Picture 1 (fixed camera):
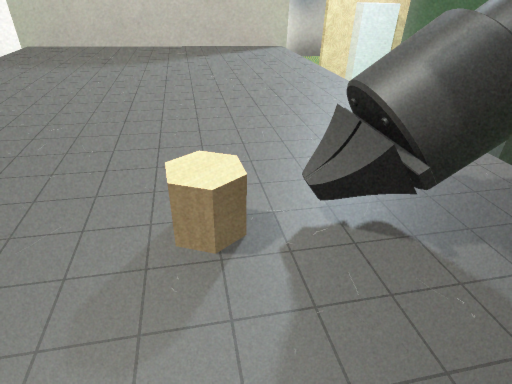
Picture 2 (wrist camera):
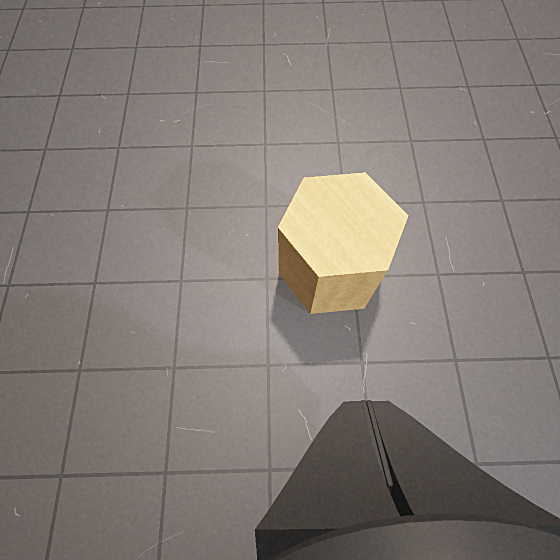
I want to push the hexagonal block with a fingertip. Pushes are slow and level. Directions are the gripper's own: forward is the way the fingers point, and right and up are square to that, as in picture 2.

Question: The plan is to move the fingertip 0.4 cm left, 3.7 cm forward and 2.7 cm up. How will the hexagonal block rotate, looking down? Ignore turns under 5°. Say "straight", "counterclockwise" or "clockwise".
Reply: straight

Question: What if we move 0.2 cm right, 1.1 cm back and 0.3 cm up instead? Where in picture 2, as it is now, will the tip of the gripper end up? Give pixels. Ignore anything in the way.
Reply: [378, 438]
